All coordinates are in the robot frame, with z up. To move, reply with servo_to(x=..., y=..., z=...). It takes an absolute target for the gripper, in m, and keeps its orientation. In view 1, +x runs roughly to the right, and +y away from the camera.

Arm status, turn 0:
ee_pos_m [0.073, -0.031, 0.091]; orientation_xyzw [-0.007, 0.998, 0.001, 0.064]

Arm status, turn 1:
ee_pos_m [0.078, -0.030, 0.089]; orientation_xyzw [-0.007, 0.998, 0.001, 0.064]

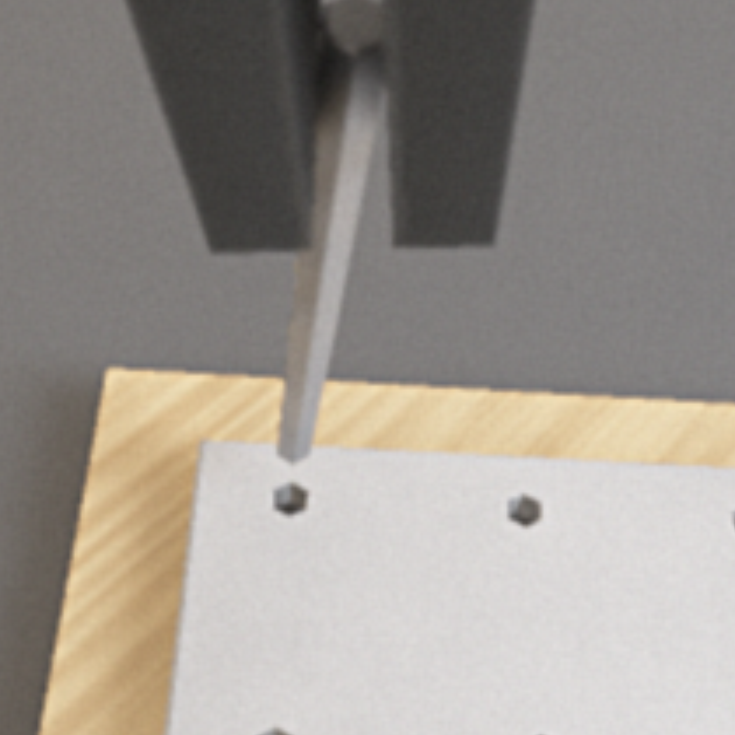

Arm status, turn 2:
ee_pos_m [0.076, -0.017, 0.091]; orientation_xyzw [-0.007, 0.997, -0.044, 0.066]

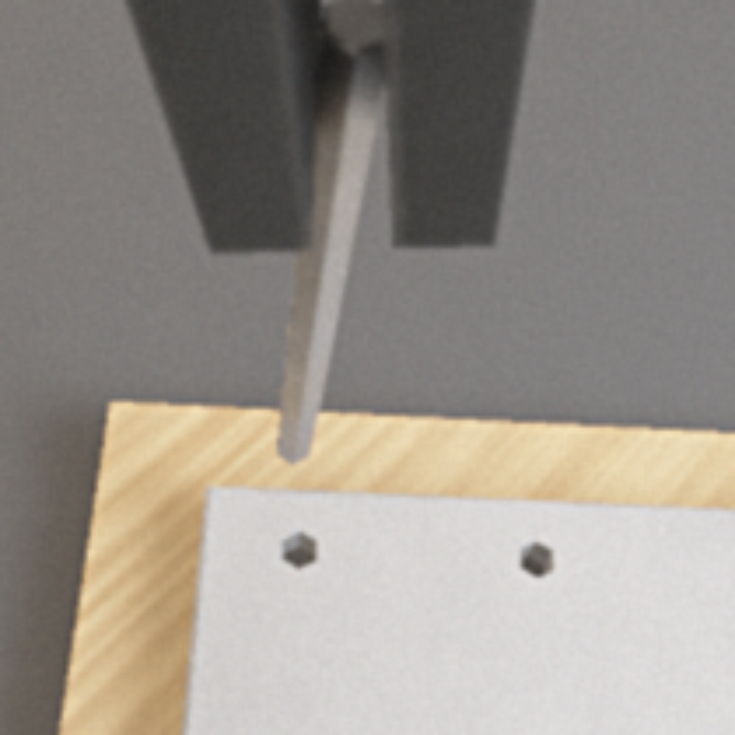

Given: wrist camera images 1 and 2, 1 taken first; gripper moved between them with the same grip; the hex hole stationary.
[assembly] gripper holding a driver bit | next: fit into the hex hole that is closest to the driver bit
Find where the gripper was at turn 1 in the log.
[0.078, -0.030, 0.089]
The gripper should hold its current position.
servo_to(x=0.076, y=-0.017, z=0.091)
